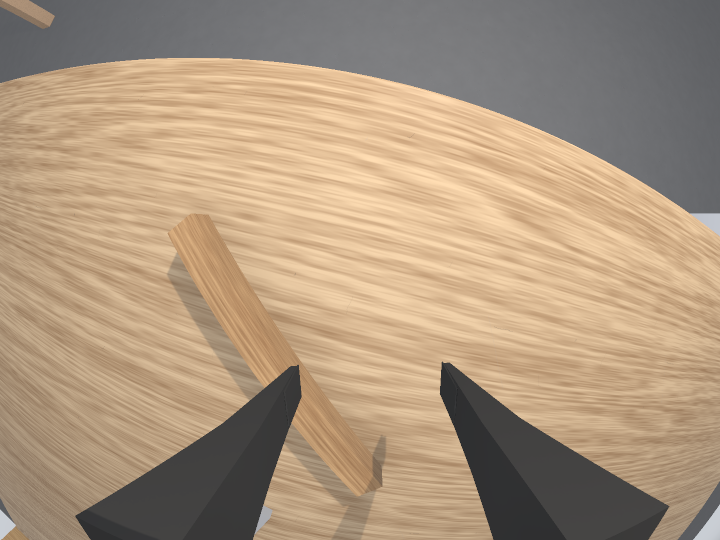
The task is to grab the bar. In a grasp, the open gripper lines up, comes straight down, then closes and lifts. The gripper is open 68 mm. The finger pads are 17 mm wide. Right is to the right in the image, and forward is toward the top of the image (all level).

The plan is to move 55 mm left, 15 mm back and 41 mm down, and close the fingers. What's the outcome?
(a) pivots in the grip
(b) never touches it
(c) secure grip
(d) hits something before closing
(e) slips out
c

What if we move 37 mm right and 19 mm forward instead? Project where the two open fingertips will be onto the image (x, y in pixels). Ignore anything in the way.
(377, 345) and (514, 338)

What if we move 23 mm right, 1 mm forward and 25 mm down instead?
(350, 360) and (471, 355)

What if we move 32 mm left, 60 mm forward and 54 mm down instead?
(264, 249) and (374, 246)
